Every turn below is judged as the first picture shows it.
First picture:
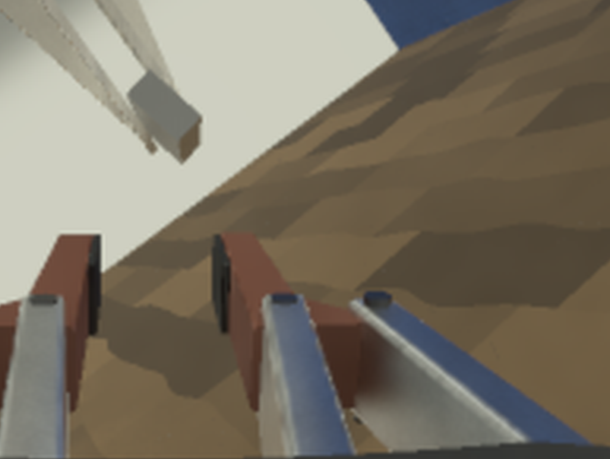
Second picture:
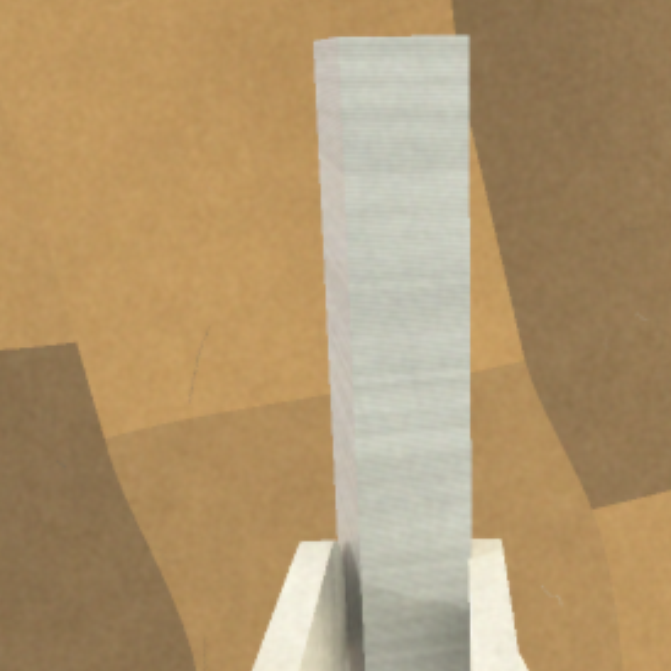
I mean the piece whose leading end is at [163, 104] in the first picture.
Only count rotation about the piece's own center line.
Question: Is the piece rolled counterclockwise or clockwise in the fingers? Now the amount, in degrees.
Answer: Counterclockwise, 13°

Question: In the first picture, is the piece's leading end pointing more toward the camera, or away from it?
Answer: Toward

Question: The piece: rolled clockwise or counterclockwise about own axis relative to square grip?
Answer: Counterclockwise
